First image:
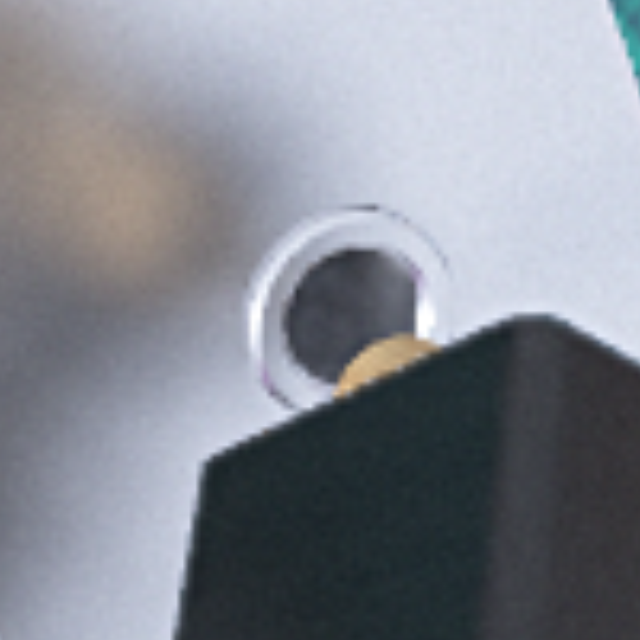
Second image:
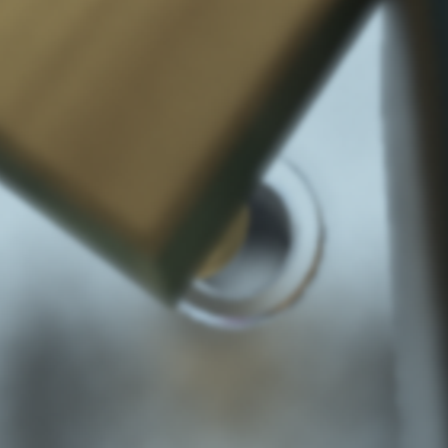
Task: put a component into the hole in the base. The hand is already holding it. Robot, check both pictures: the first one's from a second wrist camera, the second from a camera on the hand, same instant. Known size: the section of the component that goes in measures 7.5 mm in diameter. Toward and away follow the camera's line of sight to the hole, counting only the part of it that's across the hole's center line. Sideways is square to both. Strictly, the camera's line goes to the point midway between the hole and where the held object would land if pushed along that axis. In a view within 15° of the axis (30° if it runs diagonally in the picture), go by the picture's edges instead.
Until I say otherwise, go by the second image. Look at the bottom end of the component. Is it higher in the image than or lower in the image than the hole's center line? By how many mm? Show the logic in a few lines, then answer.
Leading end at [190, 222], hole at [235, 230]
Gap along the axis ≈ 10.9 mm
Pushed straight in, it lands at [200, 258]
Its miss has a component of 27.8 px toward the bottom of the picture
Scale that way ≈ 14.82 px/mm
Offset = 27.8 / 14.82 = 1.9 mm
=> Lower, 1.9 mm
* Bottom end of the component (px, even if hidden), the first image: [391, 398]
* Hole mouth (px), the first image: [357, 320]
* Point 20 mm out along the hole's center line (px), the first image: [526, 446]
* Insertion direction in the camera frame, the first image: [-0.54, -0.34, 0.77]
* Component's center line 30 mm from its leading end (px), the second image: [149, 78]
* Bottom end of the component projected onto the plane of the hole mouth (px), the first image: [307, 332]
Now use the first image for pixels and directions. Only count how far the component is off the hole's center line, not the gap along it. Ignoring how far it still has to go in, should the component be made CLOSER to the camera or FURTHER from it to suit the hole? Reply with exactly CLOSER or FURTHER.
FURTHER
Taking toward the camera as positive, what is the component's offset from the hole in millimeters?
2.1 mm
